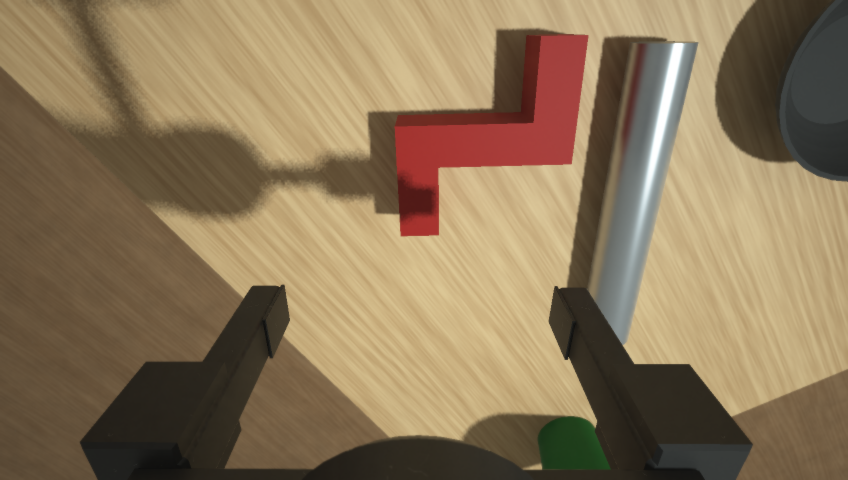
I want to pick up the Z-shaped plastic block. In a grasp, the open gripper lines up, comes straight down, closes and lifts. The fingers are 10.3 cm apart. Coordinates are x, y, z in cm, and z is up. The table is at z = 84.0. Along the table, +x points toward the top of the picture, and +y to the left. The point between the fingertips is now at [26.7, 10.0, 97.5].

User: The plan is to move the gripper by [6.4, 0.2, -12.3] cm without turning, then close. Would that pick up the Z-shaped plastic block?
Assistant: No

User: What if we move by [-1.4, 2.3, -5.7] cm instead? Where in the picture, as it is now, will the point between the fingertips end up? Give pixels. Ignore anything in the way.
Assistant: [375, 263]

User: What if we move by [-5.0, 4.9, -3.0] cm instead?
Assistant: [322, 351]
